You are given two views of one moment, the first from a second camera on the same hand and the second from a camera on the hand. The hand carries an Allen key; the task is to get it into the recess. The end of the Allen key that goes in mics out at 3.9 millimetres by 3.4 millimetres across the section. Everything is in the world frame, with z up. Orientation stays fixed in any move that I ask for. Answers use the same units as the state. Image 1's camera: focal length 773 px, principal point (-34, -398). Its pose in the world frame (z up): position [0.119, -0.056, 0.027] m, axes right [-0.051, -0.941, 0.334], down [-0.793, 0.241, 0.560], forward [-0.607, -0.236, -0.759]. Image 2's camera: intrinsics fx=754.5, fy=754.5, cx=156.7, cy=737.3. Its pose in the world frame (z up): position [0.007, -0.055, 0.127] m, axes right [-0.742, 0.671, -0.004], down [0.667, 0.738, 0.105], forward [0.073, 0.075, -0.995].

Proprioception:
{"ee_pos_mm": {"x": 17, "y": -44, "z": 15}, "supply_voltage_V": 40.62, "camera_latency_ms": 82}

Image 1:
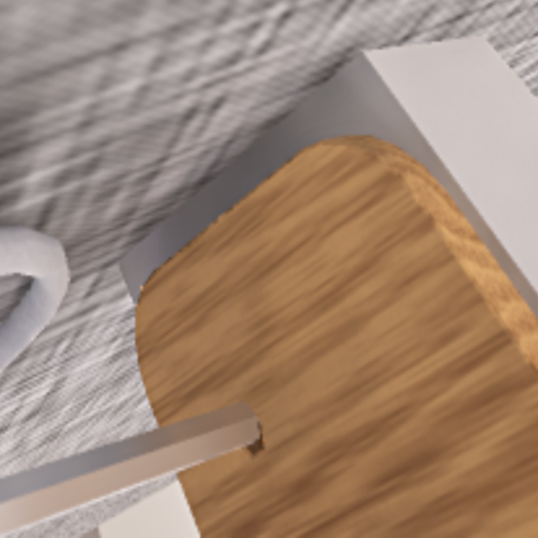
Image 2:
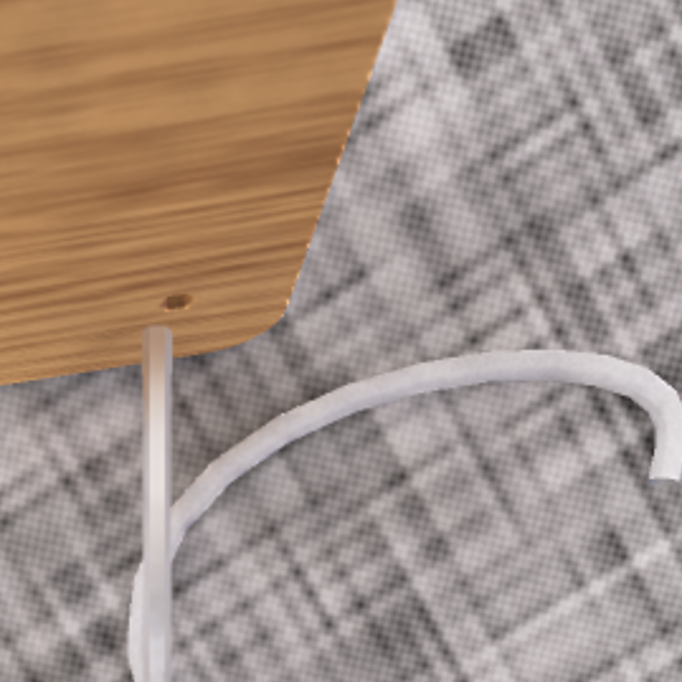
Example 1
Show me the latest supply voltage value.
40.62 V

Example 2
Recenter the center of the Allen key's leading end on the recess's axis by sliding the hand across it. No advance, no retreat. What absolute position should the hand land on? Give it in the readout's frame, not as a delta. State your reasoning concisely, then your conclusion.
Now at {"x": 17, "y": -44, "z": 15}
Move by {"x": -3, "y": 2, "z": 1}
x: 17 - 3 = 14
y: -44 + 2 = -42
z: 15 + 1 = 16
So: {"x": 14, "y": -42, "z": 16}
